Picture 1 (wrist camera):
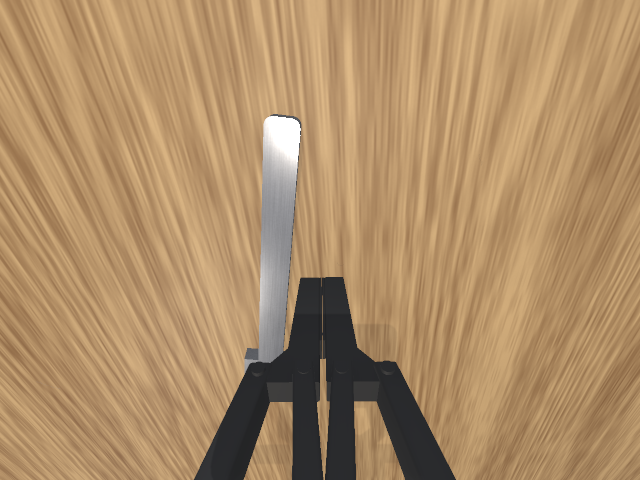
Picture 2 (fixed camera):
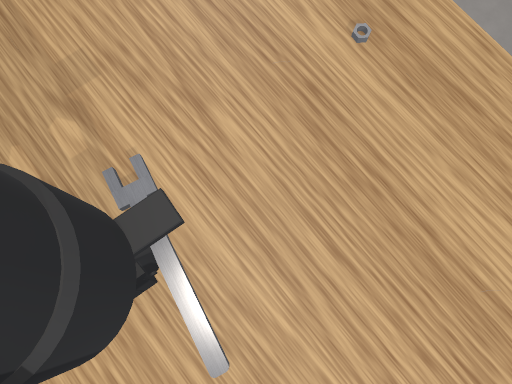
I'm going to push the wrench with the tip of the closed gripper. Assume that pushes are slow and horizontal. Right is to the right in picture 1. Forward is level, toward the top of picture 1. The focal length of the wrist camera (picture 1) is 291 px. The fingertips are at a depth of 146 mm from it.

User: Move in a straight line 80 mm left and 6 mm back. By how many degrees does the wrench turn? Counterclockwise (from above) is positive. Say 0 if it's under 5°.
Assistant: 49
